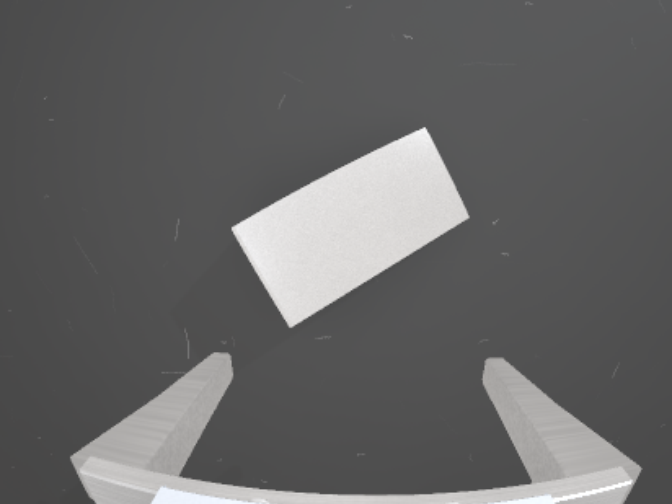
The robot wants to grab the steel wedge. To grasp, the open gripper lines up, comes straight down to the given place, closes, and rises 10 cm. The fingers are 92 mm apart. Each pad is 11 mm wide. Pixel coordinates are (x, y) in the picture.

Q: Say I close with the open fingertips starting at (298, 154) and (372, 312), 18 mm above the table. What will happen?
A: It's held firmly, and lifts cleanly.
